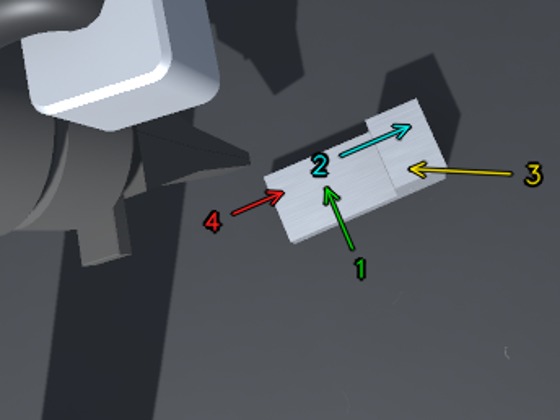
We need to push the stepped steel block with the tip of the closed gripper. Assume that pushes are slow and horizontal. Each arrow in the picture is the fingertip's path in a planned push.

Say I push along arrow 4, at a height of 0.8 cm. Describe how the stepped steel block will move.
It slides along with almost no turn.
